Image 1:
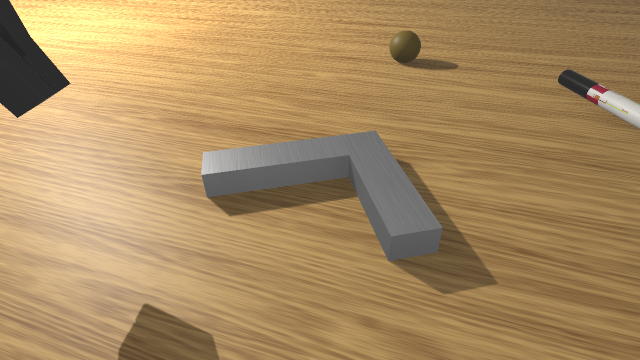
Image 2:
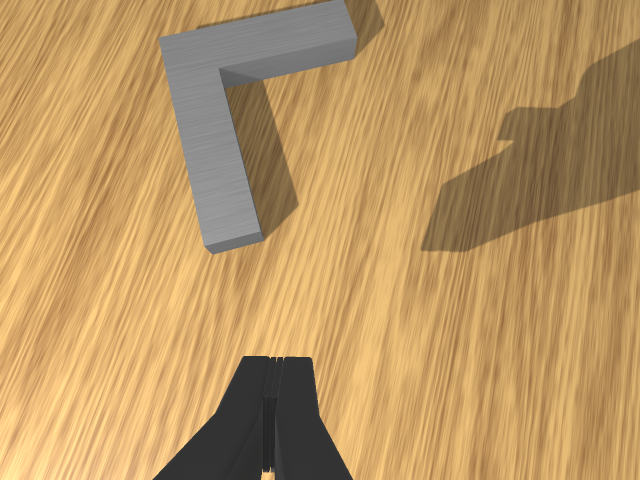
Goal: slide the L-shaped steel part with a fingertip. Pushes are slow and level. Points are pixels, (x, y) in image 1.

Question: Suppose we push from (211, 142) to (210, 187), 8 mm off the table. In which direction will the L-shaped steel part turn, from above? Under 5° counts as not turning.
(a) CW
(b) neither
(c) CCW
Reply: c
